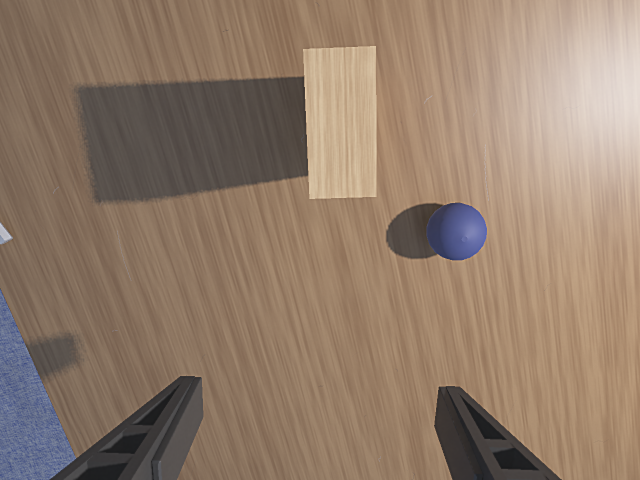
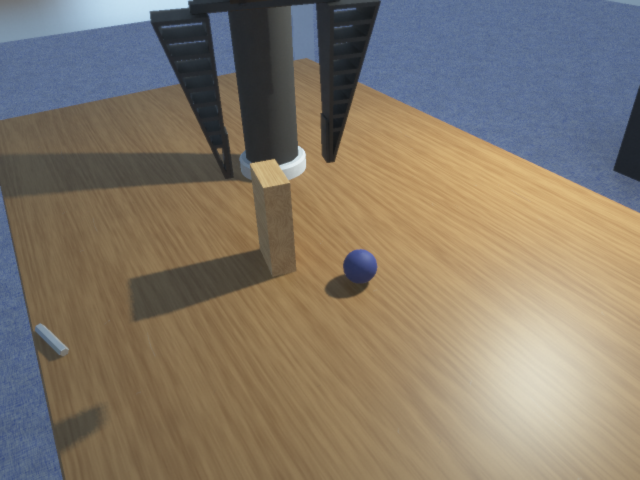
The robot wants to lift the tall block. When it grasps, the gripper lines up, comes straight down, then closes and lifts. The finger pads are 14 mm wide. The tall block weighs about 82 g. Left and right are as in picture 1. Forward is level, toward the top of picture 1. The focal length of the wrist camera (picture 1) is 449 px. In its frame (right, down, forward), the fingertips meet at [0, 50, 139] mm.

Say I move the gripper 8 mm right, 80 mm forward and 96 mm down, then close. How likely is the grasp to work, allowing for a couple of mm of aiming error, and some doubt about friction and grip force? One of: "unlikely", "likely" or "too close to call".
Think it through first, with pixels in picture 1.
Open fingertips: [264, 126] and [418, 131]
Their height above the table: 54 mm
Way in: clear.
The fingers overlap it by 49 mm from their tips.
Width at the pads: 25 mm
Once gripped, the pads press on it head-on.
Weight: about 82 g
Center of mass: [338, 124], 2 mm horizontally from the middle of where it's gripped
The pads can hold that.
Answer: likely

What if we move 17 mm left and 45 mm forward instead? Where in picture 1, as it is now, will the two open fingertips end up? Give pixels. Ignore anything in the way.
[133, 258] and [387, 267]
